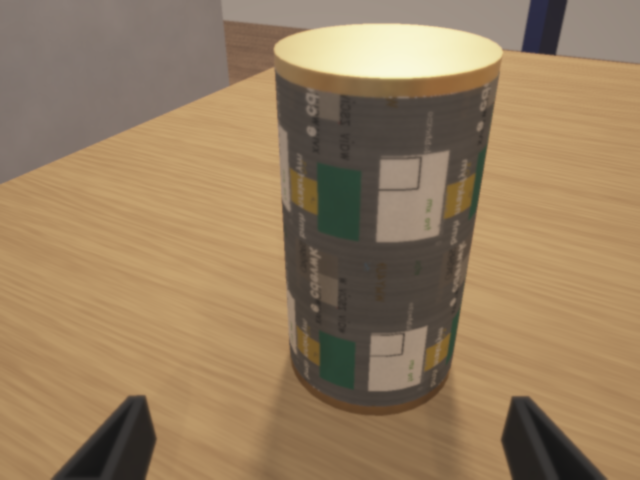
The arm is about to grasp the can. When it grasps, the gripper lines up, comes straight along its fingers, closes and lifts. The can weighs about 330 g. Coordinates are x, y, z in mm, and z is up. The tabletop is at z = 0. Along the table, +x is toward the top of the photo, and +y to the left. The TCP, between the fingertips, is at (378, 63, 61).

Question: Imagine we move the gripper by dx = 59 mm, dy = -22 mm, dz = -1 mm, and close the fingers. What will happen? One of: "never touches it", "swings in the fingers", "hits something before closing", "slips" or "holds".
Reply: slips

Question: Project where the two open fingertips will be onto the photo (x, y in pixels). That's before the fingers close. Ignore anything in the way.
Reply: (269, 269) and (520, 268)

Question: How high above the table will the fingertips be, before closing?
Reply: 60 mm
